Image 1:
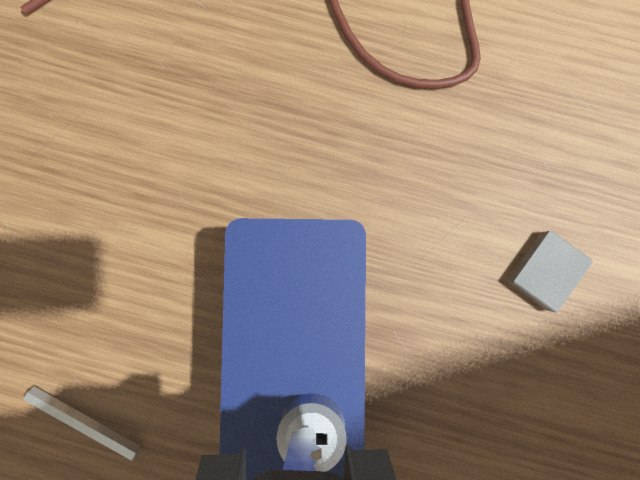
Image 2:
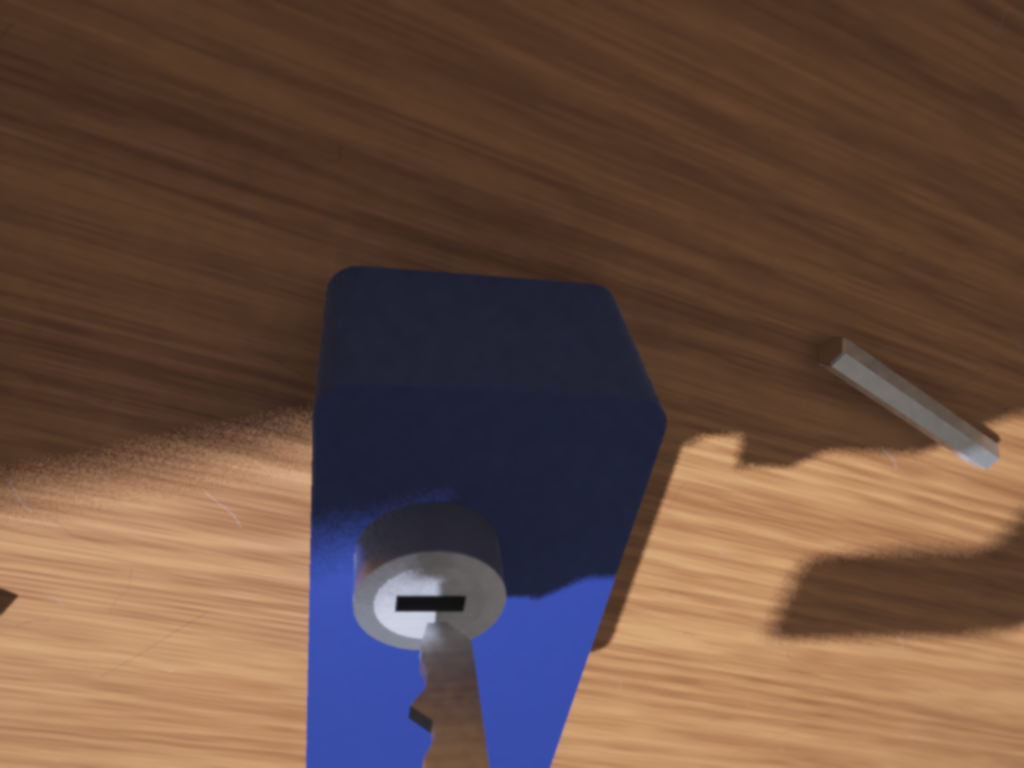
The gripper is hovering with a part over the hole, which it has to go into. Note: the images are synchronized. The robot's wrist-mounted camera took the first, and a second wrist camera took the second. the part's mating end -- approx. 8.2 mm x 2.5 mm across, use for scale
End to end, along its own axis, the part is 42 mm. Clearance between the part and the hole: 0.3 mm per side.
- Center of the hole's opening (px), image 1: (311, 438)
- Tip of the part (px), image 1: (308, 432)
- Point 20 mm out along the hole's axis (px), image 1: (308, 476)
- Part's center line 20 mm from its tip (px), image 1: (301, 471)
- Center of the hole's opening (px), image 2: (430, 603)
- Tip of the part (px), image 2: (436, 628)
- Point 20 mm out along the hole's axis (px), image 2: (438, 753)
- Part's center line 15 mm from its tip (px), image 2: (447, 737)
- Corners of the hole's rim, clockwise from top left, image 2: (396, 595), (466, 595), (463, 611), (394, 611)
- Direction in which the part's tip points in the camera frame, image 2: [-0.16, -0.58, 0.80]
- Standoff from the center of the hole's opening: 2 mm
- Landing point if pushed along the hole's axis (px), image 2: (435, 616)
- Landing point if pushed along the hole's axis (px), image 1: (308, 429)

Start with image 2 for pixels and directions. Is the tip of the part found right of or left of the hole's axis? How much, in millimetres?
Right, 1 mm

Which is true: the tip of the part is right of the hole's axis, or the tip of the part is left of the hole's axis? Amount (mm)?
Right, 1 mm

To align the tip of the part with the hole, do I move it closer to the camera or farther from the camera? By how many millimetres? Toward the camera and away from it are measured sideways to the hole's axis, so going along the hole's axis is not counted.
Closer, 3 mm

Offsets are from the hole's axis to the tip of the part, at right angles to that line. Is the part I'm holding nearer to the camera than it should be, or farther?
It's farther than it should be.

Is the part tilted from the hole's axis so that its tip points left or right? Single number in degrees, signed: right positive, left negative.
-1.9
